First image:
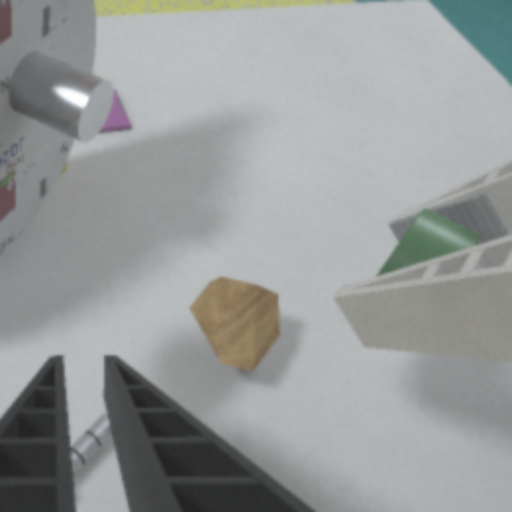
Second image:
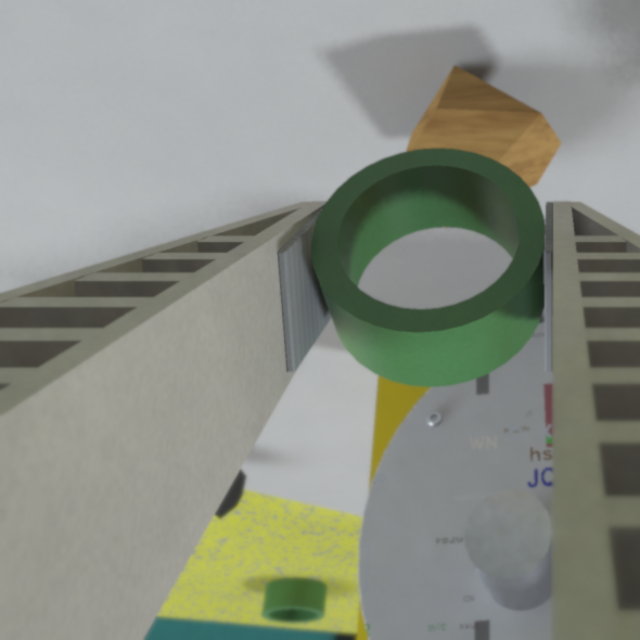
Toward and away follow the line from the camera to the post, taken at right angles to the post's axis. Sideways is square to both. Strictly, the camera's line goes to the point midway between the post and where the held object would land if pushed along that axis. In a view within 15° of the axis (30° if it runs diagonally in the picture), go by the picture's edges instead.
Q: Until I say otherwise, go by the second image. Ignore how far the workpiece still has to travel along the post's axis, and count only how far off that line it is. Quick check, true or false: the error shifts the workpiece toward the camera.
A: False

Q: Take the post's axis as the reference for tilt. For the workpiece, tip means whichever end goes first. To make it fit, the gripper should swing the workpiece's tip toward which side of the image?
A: Right

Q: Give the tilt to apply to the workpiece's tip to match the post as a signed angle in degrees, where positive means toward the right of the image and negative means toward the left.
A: +5°

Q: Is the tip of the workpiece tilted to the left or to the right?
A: The tip is tilted to the left.

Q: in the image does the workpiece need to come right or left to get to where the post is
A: left

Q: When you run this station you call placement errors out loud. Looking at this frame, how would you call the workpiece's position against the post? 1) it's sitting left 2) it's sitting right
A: 2
